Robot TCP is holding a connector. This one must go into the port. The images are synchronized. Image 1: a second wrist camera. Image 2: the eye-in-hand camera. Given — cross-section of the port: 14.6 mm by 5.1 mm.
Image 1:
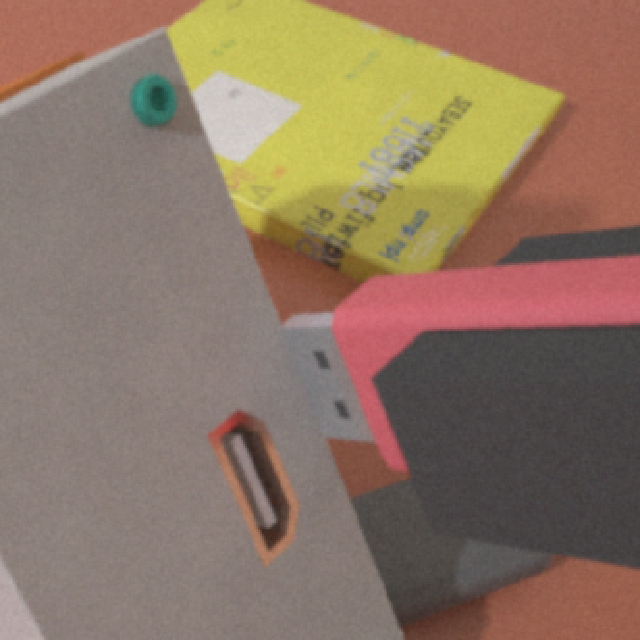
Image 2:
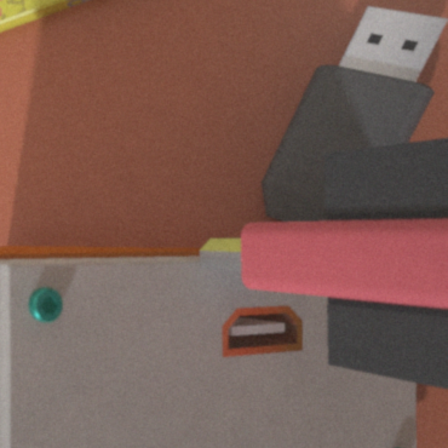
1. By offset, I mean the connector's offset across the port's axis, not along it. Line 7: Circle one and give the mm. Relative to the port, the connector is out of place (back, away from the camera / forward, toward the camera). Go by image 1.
Back, away from the camera, 6.1 mm
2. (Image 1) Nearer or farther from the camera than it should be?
farther
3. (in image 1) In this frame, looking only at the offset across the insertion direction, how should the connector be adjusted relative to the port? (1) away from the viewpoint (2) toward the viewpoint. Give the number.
2
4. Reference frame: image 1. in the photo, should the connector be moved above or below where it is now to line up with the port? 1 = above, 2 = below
2
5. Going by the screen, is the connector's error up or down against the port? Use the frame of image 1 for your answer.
The error is up on the screen.
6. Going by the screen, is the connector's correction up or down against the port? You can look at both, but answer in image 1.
The correction is down on the screen.
